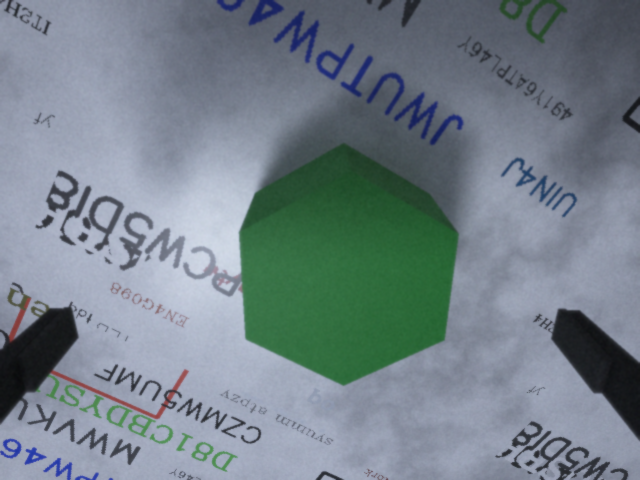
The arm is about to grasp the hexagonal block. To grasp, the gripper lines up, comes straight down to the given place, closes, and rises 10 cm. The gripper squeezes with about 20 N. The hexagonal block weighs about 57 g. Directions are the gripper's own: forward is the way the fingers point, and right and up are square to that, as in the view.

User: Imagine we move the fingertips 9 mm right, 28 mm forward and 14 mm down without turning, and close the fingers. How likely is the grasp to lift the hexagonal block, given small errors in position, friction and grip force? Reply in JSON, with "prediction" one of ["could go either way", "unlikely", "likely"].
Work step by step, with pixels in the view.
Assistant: Open fingertips: (165, 309) and (527, 310)
Their height above the table: 16 mm
Way in: clear.
The fingers overlap it by 14 mm from their tips.
Width at the pads: 48 mm
Once gripped, the pads press on it head-on.
Weight: about 57 g
Center of mass: (343, 261), 15 mm horizontally from the middle of where it's gripped
The pads can hold that.
Answer: {"prediction": "likely"}
